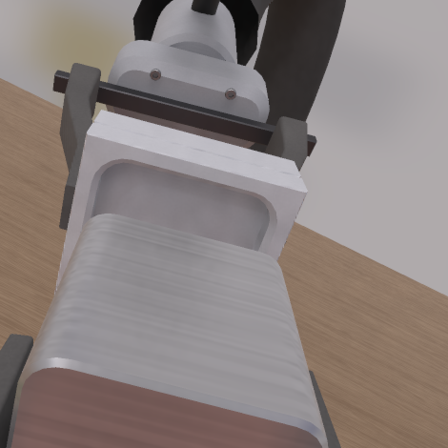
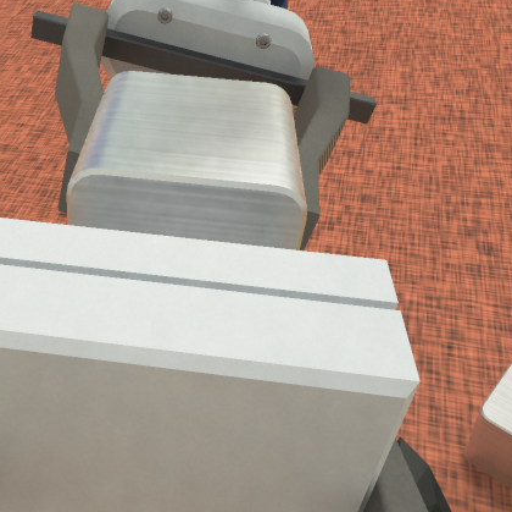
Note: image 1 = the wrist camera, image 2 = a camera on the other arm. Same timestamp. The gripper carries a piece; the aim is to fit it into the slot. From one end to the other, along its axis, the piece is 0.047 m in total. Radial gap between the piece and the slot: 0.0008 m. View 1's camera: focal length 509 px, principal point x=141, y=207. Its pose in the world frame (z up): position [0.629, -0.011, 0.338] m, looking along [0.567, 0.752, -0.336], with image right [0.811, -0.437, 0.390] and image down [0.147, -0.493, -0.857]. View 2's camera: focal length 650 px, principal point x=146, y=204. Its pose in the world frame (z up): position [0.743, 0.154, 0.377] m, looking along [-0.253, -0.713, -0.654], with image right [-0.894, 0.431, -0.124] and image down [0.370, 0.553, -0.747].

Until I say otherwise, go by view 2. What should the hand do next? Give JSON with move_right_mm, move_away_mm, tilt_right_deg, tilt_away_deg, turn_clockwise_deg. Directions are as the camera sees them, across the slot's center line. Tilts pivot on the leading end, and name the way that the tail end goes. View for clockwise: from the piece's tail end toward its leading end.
{"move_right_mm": 0.2, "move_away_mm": 0.0, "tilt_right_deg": 0, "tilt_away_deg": 0, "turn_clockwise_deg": 0}

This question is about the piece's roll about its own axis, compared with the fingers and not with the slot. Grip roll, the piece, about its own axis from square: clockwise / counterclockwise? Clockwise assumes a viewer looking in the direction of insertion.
clockwise
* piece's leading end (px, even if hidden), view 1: x=162, y=312
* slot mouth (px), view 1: x=167, y=256
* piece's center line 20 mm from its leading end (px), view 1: x=156, y=372
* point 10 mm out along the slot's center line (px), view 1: x=165, y=275
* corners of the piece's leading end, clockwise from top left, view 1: x=90, y=209, x=285, y=260, x=223, y=399, x=57, y=357
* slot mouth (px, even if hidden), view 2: x=168, y=370
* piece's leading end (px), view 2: x=178, y=273
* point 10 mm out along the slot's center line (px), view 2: x=173, y=328
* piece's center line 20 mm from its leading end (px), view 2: x=185, y=216
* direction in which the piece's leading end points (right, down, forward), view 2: [-0.12, 0.57, -0.81]
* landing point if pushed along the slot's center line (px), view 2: x=166, y=370
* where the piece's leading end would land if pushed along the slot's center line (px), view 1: x=168, y=256

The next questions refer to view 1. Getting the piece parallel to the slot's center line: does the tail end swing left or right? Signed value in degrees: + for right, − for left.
-0.3

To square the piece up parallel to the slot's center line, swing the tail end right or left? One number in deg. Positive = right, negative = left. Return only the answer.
-0.3
